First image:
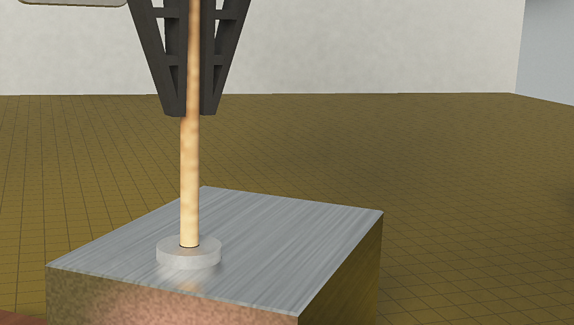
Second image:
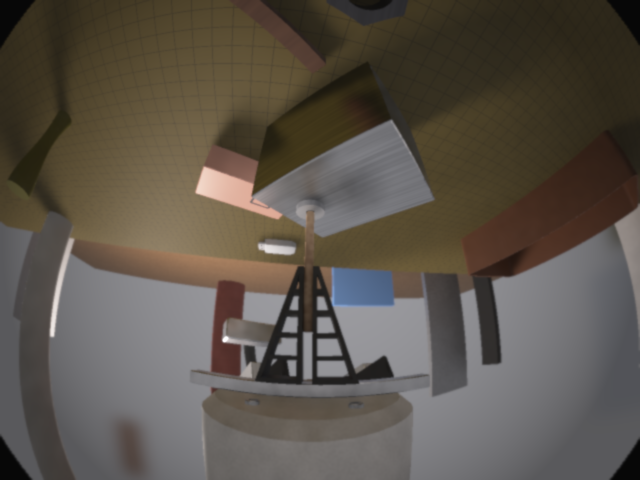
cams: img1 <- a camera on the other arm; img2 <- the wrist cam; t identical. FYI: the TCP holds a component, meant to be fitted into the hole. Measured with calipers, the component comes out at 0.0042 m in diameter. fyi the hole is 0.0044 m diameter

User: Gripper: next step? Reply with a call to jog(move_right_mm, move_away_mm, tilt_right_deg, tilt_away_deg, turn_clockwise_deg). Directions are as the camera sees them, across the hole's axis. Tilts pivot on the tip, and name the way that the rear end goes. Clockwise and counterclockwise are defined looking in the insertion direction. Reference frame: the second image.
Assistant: jog(0.0, -0.1, 0, 0, 0)
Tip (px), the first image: (189, 243)
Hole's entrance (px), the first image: (189, 244)
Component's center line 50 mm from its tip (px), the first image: (190, 21)
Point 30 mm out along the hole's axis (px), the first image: (190, 115)
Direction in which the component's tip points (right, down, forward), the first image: [-0.04, 0.97, 0.22]
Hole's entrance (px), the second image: (310, 212)
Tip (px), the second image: (310, 213)
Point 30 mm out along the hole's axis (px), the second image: (308, 267)
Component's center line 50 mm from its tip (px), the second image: (308, 310)
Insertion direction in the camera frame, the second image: [0.00, -0.91, 0.42]
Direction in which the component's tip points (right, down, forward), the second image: [0.00, -0.90, 0.43]
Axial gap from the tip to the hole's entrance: 0 mm
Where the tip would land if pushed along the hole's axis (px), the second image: (310, 212)
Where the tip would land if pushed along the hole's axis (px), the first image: (189, 244)
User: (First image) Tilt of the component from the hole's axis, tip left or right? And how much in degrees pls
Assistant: 0°
